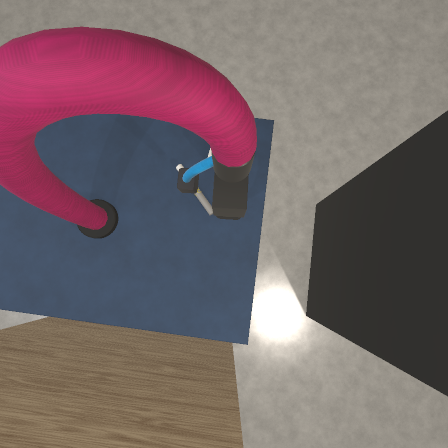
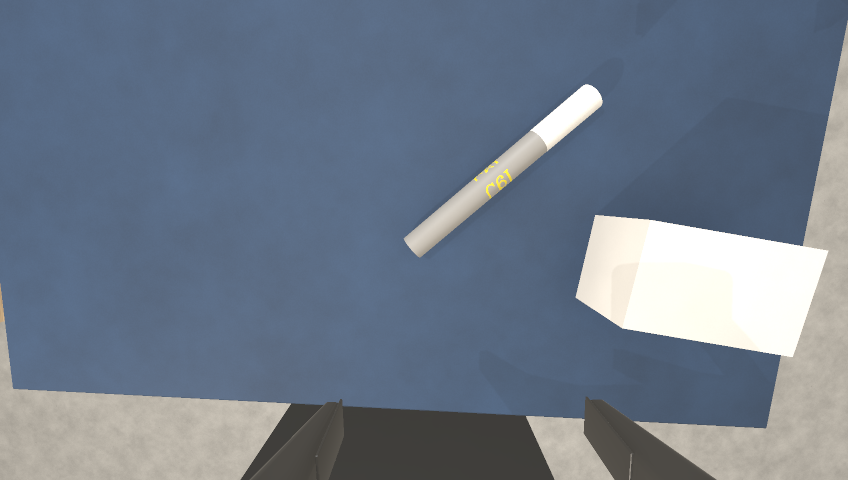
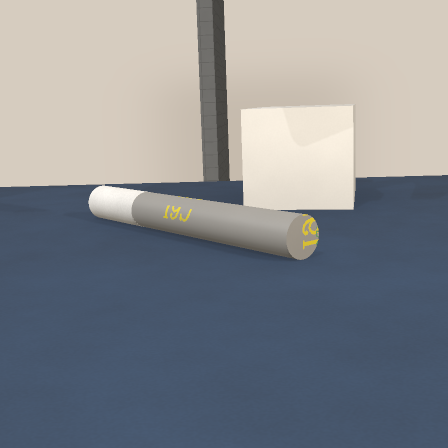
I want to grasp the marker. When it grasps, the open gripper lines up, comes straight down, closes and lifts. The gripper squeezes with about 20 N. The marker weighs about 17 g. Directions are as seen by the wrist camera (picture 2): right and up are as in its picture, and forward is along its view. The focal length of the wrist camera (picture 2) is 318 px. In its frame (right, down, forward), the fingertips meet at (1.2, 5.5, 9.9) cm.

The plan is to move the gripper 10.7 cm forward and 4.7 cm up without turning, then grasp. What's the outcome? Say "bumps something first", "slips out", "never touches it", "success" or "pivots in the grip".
slips out

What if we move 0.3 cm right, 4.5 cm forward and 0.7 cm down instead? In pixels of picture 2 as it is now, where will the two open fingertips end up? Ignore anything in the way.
(375, 378) and (540, 376)

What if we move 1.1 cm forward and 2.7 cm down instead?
(351, 476) and (568, 474)

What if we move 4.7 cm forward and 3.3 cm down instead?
(369, 431) and (532, 430)

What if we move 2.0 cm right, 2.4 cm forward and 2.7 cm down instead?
(411, 451) and (606, 450)

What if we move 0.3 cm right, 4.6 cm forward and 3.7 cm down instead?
(376, 442) and (541, 440)
